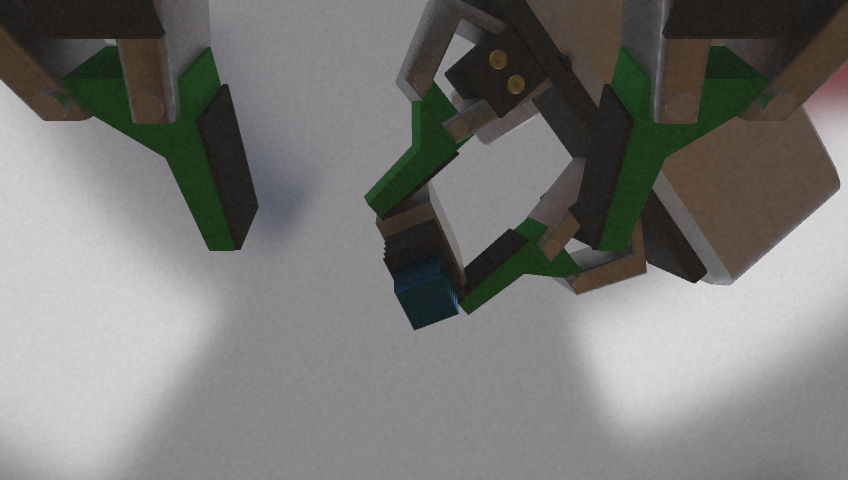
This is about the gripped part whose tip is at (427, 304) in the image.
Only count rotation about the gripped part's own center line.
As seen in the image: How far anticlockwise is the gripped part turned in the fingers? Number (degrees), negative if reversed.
-16
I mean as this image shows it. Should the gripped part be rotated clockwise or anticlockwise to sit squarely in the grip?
Anticlockwise
